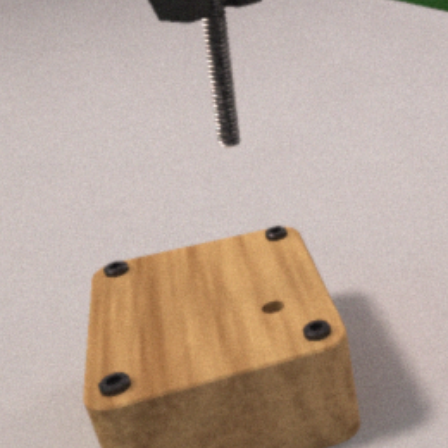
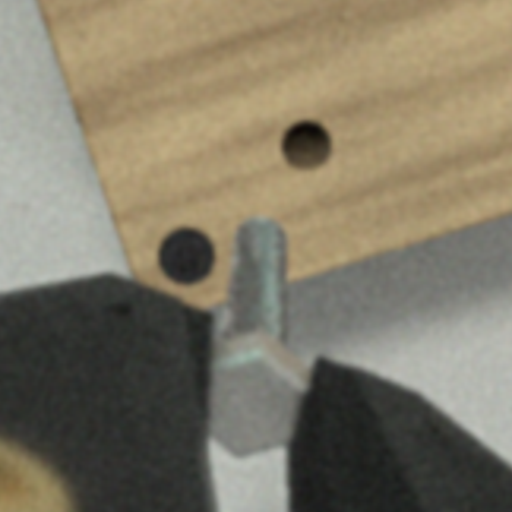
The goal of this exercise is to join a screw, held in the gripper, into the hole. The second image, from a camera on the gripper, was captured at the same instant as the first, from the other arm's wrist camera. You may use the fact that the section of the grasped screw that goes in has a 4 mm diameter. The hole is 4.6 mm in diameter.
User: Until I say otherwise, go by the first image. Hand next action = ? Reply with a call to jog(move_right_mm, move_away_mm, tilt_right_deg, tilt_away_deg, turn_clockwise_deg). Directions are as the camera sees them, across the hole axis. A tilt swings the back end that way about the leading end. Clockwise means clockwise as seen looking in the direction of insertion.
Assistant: jog(1.6, 3.7, -5, 3, 0)
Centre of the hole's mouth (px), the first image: [272, 307]
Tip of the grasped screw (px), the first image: [229, 143]
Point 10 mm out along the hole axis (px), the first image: [264, 264]
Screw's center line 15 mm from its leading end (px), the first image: [218, 57]
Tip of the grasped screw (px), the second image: [260, 241]
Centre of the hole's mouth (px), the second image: [306, 145]
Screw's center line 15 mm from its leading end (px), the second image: [255, 320]
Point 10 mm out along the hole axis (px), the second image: [309, 169]
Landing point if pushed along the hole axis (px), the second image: [261, 139]
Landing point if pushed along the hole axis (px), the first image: [266, 318]
